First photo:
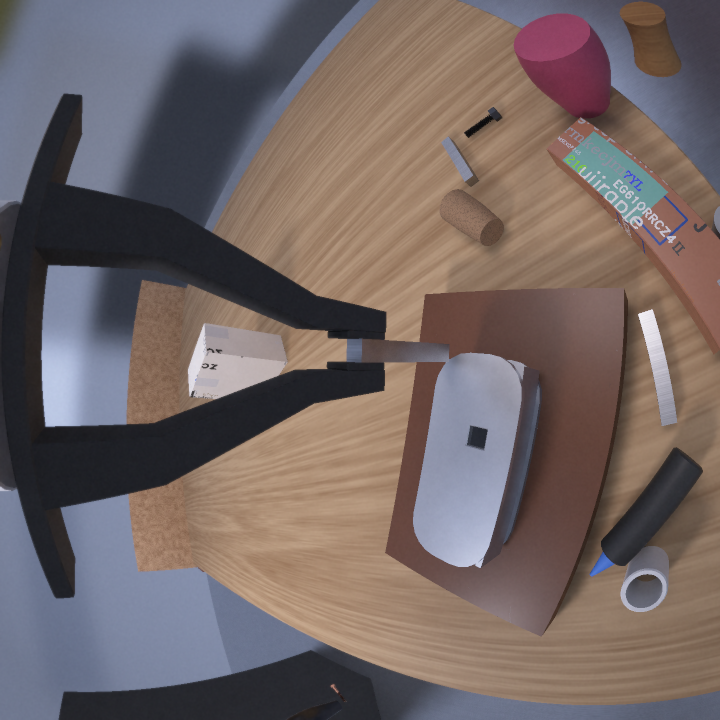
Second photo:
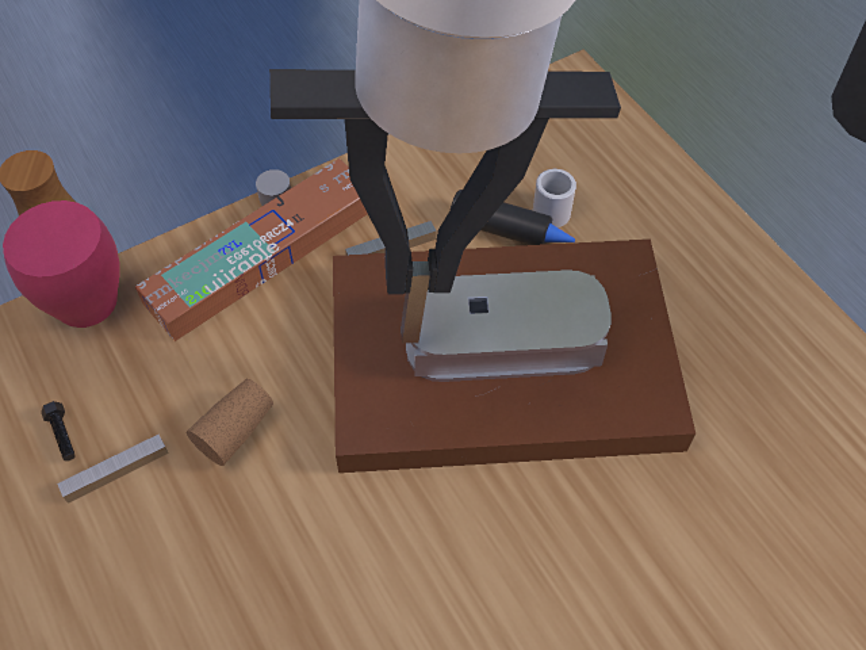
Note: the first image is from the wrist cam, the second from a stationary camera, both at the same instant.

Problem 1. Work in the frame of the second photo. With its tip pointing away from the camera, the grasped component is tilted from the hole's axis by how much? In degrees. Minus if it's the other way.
-3
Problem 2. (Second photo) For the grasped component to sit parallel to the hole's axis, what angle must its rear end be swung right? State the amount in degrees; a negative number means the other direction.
-6
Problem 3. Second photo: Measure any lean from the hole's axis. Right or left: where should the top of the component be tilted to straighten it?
left
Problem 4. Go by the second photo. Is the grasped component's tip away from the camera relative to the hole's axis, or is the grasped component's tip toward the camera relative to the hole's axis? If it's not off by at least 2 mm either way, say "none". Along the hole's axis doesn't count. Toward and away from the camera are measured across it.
toward
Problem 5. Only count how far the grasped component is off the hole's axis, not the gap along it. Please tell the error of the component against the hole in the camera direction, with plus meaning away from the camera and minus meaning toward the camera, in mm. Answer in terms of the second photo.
-22.6 mm
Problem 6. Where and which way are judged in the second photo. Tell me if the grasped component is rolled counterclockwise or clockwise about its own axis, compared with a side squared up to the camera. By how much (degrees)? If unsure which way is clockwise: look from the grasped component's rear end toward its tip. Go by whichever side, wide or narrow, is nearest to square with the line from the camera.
counterclockwise, 13°
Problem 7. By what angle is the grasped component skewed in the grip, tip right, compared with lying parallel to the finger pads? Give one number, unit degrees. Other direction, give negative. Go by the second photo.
0
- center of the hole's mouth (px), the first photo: (476, 437)
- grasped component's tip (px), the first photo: (441, 352)
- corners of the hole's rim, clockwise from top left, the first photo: (469, 425), (487, 429), (483, 449), (466, 445)
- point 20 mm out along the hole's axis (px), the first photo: (450, 441)
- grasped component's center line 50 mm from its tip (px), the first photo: (355, 350)
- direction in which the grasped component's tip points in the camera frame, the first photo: [0.75, 0.00, 0.67]
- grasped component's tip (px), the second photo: (409, 336)
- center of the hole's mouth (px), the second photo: (478, 305)
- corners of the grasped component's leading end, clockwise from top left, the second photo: (400, 329), (416, 329), (418, 342), (401, 343)
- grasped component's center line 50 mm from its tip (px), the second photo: (419, 269)
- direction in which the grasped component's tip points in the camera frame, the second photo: [-0.11, 0.57, 0.81]
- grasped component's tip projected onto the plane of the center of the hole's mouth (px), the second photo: (409, 344)
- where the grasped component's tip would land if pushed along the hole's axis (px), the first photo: (450, 354)
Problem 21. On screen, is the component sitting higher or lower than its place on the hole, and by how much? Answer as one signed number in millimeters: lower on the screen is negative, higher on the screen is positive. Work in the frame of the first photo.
+35.8 mm
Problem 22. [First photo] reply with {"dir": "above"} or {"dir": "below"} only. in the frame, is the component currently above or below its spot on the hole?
{"dir": "above"}
